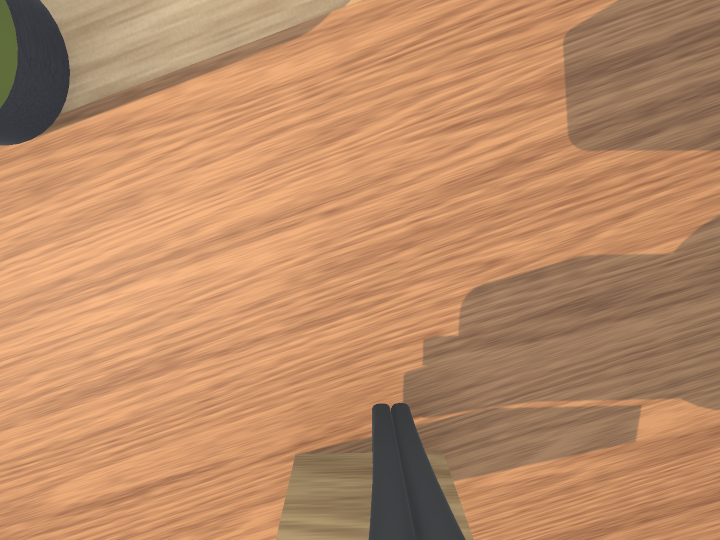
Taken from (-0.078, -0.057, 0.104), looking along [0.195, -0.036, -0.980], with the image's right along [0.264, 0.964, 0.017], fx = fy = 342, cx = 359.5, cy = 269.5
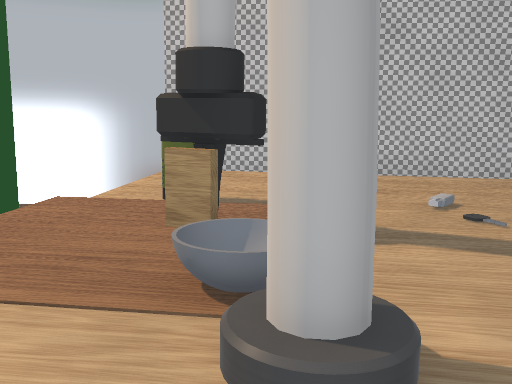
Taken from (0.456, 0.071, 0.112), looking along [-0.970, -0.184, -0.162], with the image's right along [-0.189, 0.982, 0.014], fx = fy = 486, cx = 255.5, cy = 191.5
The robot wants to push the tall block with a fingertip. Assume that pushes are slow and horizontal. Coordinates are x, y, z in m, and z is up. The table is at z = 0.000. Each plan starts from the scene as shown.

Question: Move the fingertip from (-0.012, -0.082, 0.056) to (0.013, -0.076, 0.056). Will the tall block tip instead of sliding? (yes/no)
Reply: yes

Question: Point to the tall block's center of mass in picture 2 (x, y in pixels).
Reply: (191, 188)

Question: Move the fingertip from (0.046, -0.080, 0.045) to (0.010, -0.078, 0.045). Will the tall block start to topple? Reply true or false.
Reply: true
